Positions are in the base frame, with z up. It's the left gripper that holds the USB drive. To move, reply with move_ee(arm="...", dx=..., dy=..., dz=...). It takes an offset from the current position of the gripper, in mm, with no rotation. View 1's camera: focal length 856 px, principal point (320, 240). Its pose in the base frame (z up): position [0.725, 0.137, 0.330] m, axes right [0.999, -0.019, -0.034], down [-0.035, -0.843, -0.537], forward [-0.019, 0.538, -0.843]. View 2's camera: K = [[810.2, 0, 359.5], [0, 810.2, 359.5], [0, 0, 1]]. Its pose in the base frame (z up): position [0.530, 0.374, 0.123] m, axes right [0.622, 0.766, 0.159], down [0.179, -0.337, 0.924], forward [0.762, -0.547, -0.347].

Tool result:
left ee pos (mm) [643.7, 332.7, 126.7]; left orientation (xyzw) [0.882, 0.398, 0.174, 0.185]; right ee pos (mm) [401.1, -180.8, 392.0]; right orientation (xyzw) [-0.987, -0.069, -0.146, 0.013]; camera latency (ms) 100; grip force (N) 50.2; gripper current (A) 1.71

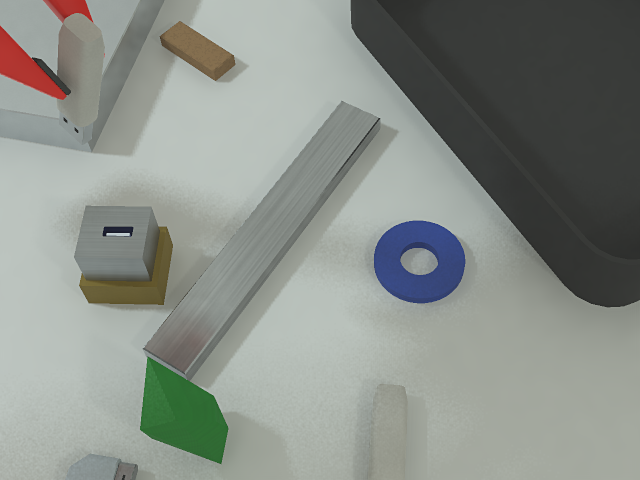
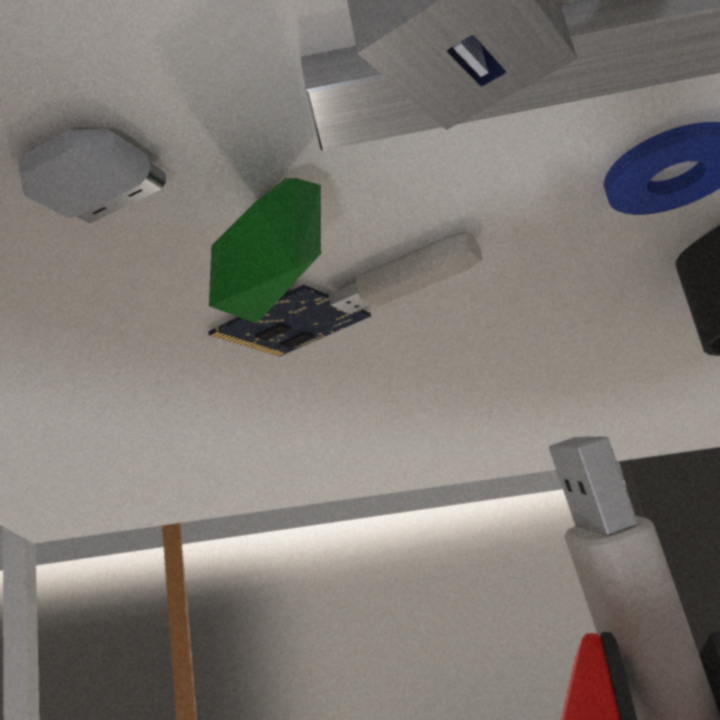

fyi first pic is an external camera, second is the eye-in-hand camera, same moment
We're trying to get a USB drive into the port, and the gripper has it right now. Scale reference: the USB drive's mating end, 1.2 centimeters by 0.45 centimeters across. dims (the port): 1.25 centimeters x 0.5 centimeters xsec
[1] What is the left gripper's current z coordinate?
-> 126.7
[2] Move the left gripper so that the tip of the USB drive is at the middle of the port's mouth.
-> move_ee(arm="left", dx=-0.1, dy=0.1, dz=-64.7)
